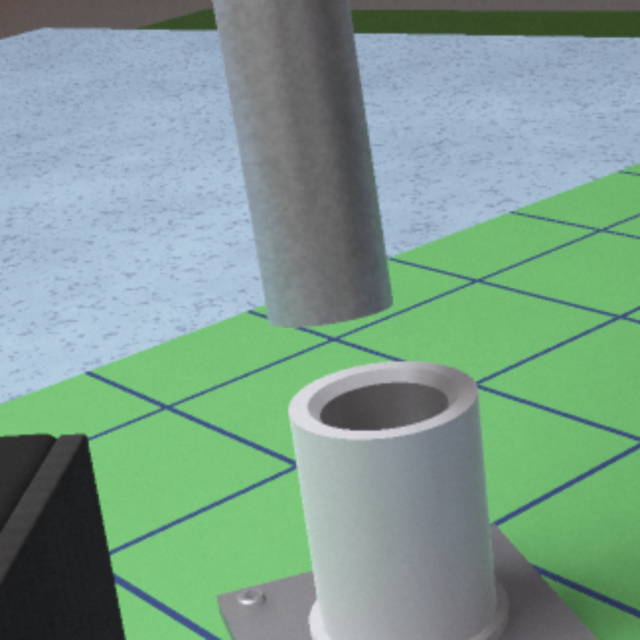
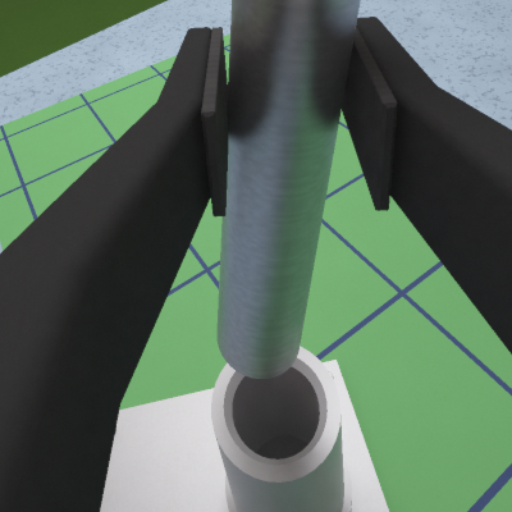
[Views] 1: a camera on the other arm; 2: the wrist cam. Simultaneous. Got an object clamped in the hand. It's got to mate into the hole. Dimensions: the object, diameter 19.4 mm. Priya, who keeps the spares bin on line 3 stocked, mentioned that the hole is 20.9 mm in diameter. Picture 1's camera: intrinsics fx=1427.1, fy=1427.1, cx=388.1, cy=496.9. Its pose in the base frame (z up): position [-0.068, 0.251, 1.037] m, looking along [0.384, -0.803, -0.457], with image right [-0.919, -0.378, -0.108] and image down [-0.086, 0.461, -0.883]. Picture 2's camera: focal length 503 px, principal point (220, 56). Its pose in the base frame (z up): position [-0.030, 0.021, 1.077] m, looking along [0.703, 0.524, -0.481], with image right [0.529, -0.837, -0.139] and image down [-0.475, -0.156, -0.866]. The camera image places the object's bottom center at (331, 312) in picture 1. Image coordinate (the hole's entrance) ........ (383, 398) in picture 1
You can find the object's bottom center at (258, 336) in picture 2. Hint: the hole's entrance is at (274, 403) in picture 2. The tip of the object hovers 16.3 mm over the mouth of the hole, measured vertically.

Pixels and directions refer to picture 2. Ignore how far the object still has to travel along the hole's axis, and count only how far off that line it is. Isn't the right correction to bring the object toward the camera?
Yes

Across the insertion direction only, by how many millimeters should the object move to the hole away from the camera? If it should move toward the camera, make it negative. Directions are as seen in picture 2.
-7 mm

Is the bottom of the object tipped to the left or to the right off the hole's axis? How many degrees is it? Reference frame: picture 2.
left, 10°

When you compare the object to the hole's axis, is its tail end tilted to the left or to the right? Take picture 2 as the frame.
right
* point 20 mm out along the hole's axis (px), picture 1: (368, 279)
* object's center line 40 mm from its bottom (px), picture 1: (287, 42)
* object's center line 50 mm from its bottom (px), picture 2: (276, 171)
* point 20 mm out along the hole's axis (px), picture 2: (266, 354)
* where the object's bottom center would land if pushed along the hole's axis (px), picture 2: (264, 375)
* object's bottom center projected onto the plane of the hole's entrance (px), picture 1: (344, 409)
